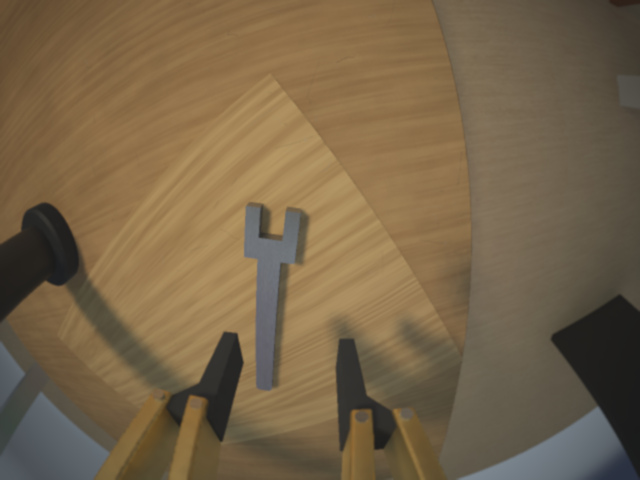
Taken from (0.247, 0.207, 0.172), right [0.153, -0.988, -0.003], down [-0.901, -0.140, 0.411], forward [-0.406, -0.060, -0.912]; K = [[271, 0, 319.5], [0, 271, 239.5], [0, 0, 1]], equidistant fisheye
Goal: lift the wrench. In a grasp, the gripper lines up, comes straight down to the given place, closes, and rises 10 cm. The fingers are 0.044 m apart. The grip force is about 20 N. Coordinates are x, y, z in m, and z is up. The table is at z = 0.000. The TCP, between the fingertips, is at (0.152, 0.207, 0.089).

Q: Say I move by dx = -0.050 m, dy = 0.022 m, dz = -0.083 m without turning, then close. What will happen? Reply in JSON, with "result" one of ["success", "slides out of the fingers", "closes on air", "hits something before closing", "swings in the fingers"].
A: {"result": "success"}

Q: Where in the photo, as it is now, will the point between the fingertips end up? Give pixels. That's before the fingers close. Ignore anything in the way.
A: (266, 313)

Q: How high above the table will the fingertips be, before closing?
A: 0.006 m
